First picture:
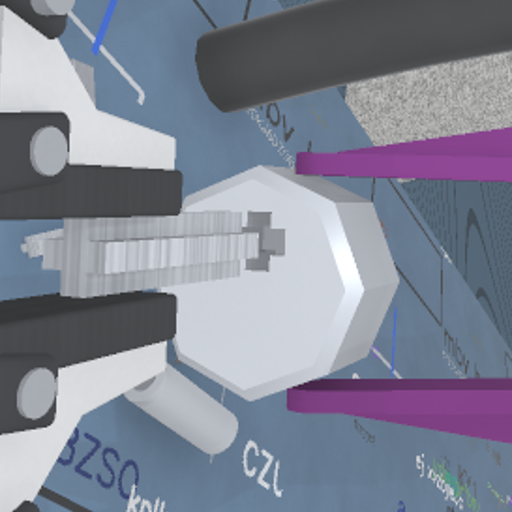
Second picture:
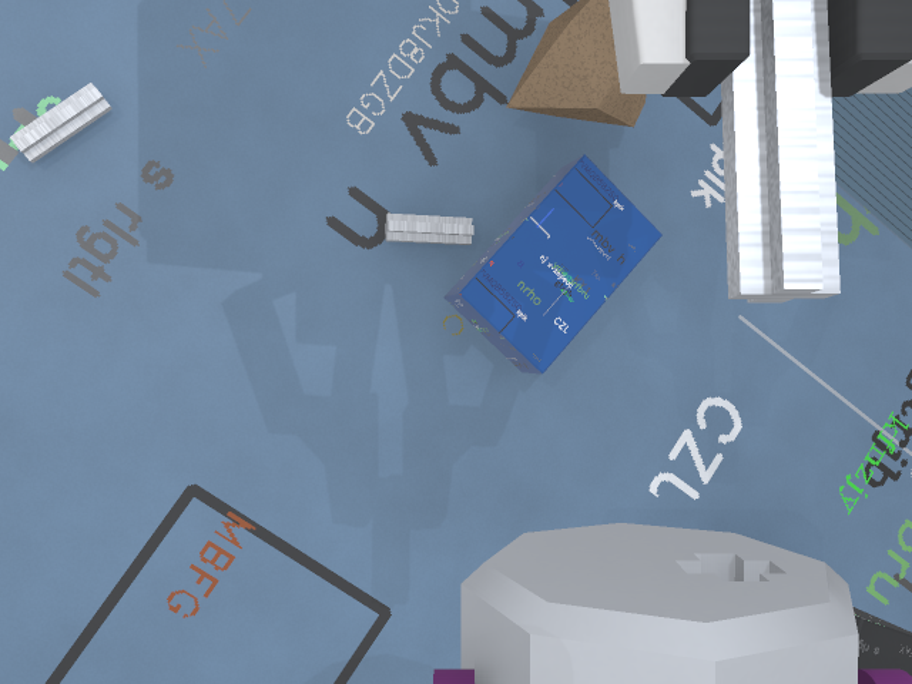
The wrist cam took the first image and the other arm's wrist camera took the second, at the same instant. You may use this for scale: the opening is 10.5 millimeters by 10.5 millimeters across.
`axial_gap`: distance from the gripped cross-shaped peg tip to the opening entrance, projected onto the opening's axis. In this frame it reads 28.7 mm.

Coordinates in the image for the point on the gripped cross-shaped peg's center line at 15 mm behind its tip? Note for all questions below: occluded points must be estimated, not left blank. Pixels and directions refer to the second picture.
(777, 141)

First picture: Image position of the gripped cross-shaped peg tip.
(230, 243)

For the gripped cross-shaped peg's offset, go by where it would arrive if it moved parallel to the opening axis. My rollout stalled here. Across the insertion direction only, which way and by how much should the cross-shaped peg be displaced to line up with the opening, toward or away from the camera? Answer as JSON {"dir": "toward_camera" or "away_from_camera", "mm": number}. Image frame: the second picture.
{"dir": "away_from_camera", "mm": 10}

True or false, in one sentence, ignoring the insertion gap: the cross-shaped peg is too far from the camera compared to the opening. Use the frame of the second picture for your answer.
False, it is not too far from the camera.

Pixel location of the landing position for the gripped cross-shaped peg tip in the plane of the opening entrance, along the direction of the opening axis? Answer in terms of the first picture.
(313, 236)

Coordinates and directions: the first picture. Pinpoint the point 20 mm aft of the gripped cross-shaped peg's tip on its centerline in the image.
(135, 251)

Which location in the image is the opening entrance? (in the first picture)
(258, 241)

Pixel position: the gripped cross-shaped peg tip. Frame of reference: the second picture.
(783, 296)

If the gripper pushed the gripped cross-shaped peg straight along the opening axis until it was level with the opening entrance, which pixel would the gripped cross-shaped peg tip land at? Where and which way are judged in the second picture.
(781, 599)

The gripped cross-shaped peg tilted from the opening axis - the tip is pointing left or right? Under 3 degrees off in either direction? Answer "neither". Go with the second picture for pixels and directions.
neither

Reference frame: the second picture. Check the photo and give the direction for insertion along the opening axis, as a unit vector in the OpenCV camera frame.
[0.00, 1.00, 0.01]

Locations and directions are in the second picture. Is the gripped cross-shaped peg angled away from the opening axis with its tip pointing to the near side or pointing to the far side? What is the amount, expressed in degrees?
5 degrees to the near side

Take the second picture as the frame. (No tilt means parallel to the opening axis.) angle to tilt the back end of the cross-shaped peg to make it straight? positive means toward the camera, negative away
+5°

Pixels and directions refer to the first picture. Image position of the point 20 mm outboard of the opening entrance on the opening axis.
(197, 246)

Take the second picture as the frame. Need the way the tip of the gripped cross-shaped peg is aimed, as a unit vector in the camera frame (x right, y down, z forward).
[0.01, 1.00, -0.08]

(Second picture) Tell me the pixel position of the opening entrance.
(729, 566)

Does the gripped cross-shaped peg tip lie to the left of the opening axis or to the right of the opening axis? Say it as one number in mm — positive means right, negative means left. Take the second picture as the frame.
5

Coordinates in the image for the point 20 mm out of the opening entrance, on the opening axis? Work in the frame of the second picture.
(730, 381)
